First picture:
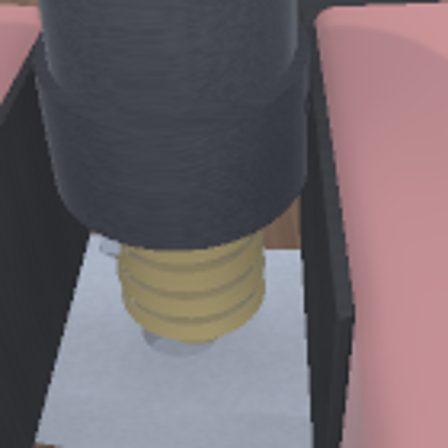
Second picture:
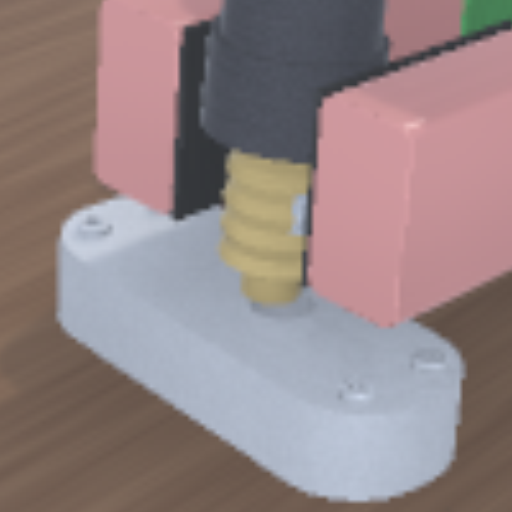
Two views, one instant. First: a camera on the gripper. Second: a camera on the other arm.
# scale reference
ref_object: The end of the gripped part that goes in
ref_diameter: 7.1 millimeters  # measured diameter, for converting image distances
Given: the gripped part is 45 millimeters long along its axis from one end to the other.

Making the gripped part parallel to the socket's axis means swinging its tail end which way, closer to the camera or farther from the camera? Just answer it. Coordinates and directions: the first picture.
Farther
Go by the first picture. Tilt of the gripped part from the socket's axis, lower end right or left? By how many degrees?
Right, 1°
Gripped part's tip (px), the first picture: [196, 317]
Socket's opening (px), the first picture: [181, 327]
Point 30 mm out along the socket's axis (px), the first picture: [156, 70]
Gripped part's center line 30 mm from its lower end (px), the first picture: [172, 66]
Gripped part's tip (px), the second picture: [270, 291]
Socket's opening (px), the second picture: [281, 303]
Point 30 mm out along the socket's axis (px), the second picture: [299, 65]
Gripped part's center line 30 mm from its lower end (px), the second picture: [298, 50]
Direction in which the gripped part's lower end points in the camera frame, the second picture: [-0.15, 0.93, 0.34]
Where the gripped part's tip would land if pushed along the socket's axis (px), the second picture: [269, 300]
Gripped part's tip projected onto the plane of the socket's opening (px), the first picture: [197, 324]
